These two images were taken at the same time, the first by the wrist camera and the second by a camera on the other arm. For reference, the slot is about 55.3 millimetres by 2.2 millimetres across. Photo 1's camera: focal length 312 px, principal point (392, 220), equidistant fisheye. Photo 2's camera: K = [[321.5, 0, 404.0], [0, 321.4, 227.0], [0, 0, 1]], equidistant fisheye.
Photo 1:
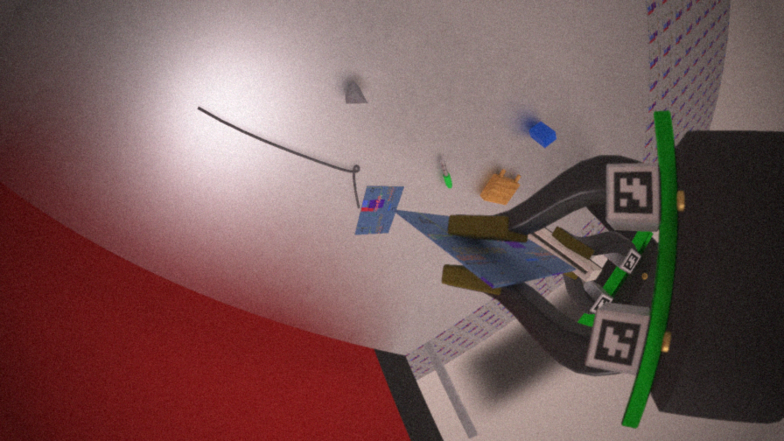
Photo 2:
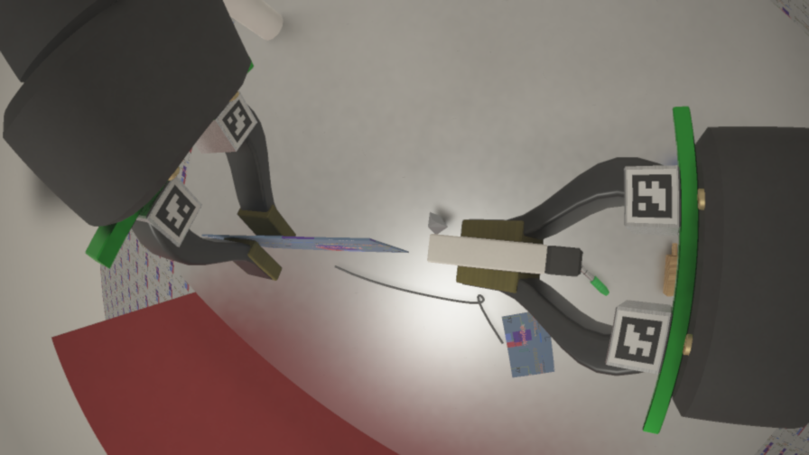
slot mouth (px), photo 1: (551, 247)
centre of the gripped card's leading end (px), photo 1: (537, 245)
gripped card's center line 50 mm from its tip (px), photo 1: (491, 244)
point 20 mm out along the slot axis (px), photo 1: (541, 245)
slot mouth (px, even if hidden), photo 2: (440, 249)
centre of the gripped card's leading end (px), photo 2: (393, 246)
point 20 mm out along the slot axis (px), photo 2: (392, 243)
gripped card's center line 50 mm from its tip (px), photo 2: (292, 244)
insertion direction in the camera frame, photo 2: [0.97, 0.09, -0.24]
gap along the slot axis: 19.9 mm
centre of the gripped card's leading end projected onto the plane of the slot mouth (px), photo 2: (441, 252)
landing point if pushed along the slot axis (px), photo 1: (547, 247)
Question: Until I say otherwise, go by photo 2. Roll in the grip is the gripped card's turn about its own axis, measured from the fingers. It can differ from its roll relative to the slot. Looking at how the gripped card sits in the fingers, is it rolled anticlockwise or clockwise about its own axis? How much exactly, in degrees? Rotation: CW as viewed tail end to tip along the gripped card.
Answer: clockwise, 25°
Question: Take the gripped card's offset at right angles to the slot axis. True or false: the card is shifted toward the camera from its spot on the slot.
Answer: False
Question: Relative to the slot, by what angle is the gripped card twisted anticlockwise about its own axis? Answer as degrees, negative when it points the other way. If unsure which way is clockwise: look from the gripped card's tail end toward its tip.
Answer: 4
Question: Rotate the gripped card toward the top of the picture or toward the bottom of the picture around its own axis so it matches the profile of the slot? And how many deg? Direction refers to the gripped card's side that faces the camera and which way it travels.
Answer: down, 4°
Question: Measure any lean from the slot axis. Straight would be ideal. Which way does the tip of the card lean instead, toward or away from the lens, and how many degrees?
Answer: Toward the lens, 2°
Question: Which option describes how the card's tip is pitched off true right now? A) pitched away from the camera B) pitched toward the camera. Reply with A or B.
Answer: B
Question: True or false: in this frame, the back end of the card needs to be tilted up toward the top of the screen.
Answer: True
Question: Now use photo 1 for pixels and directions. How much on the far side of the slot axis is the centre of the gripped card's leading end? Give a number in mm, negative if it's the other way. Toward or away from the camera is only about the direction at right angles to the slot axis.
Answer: 2.5
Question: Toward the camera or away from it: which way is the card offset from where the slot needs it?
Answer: Away
